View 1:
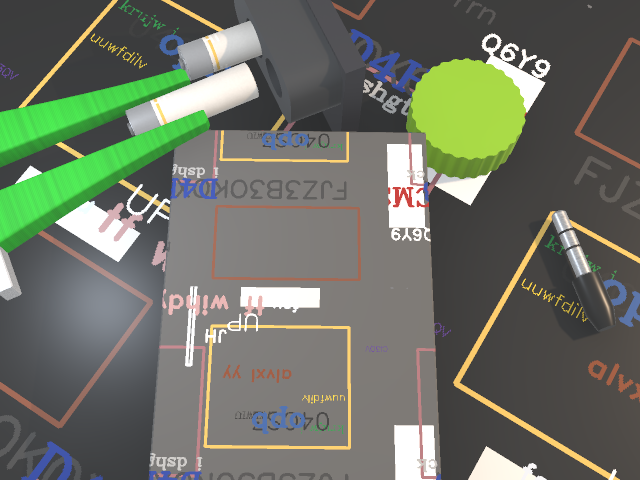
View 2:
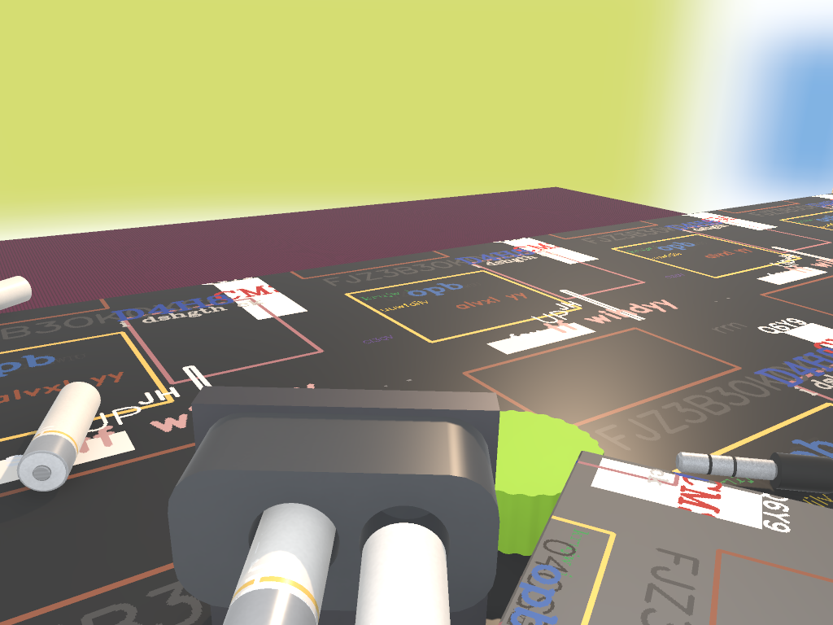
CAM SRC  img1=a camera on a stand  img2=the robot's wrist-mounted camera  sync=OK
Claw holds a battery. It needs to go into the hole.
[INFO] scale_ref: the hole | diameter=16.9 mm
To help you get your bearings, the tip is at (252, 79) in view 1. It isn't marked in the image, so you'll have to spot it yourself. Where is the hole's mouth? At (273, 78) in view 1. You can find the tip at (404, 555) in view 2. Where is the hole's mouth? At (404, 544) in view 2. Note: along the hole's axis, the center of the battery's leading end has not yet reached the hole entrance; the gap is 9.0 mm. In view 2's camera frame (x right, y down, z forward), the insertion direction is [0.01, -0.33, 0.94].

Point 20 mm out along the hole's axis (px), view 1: (227, 95)
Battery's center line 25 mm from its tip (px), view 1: (193, 103)
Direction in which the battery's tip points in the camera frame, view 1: [0.91, -0.40, 0.13]
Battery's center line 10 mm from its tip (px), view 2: (403, 599)
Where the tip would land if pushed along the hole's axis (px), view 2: (405, 523)
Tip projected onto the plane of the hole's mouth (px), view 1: (273, 71)
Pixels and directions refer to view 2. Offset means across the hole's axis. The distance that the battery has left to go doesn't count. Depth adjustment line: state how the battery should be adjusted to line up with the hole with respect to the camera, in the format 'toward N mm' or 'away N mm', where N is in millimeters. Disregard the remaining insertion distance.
away 5 mm
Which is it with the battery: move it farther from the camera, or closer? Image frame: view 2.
Move it farther from the camera, 5 mm.
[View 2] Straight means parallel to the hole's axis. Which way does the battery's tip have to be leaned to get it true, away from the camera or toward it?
Away
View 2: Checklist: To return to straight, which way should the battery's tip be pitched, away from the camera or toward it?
The tip should be pitched 2° away from the camera.
